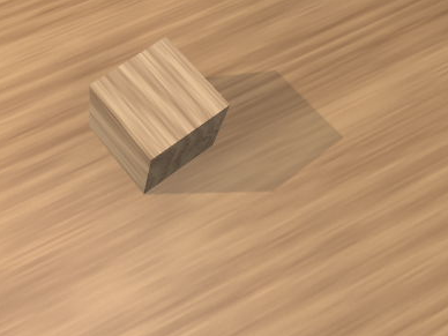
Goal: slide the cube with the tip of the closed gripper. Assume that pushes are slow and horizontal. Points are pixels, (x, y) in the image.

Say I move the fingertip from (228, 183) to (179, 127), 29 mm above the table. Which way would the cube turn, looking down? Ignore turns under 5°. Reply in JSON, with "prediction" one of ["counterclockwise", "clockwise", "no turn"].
{"prediction": "no turn"}
